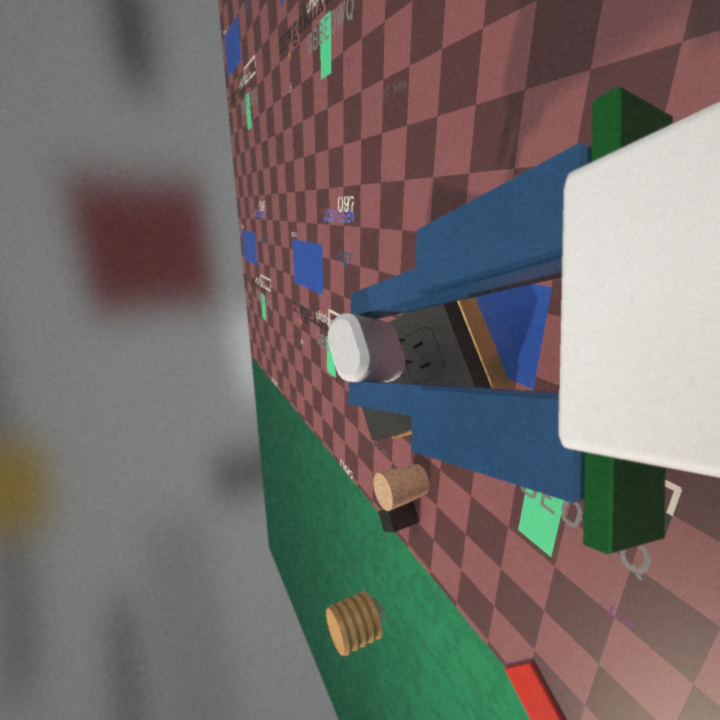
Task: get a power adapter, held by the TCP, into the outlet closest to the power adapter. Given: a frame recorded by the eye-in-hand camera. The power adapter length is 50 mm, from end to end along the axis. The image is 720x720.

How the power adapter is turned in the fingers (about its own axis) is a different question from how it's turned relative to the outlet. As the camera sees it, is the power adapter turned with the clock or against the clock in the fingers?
against
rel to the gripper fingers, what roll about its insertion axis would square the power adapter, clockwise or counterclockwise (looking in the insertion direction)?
clockwise
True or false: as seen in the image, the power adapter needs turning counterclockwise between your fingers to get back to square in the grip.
False
